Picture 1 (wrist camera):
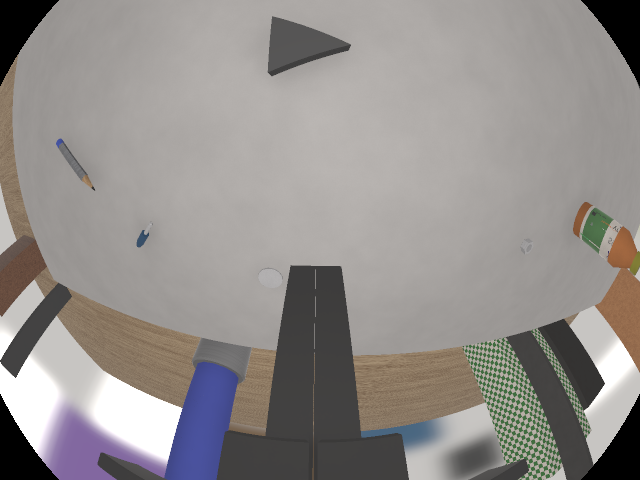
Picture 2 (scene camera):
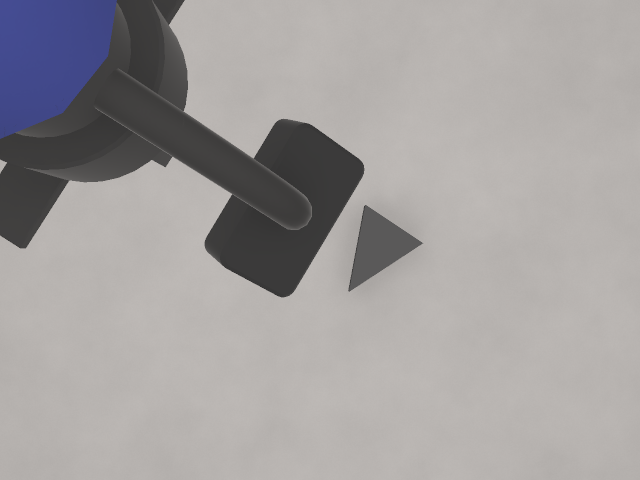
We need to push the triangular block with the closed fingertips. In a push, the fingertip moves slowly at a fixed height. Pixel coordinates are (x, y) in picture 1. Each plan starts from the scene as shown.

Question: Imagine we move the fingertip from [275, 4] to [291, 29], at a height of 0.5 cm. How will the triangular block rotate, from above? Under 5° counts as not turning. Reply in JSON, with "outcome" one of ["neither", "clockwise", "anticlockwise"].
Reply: {"outcome": "anticlockwise"}

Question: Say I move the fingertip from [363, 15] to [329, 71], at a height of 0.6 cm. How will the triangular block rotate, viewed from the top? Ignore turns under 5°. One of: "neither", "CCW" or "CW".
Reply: CW

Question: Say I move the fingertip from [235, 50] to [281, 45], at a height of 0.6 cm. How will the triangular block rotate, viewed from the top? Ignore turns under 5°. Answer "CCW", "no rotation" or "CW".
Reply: no rotation

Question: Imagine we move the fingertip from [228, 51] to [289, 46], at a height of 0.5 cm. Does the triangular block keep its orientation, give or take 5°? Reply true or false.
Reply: true

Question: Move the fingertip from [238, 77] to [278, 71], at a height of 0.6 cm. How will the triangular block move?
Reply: It slides, and turns counterclockwise by about 25° (seen from above).
